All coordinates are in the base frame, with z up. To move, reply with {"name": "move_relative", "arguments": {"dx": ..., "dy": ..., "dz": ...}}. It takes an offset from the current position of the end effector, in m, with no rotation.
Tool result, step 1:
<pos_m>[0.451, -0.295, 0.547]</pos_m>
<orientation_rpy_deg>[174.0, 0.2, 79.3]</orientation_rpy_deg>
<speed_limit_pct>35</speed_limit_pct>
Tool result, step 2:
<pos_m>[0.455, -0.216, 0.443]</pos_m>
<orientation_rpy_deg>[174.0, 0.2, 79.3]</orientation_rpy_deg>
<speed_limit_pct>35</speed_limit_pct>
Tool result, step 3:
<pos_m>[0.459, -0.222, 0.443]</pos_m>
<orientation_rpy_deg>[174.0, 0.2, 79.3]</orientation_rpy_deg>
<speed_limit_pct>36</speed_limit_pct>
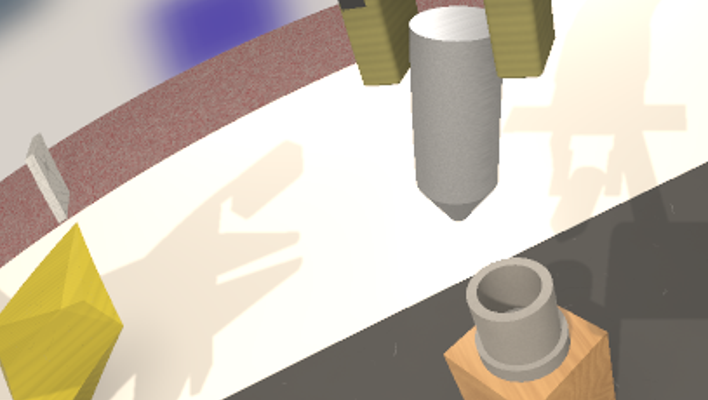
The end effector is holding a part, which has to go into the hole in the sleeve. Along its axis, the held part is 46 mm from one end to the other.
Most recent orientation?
[174.0, 0.2, 79.3]

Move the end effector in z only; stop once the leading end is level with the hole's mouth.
{"name": "move_relative", "arguments": {"dx": 0.000, "dy": 0.000, "dz": -0.033}}

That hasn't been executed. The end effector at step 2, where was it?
[0.455, -0.216, 0.443]

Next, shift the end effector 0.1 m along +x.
{"name": "move_relative", "arguments": {"dx": 0.100, "dy": 0.000, "dz": 0.000}}
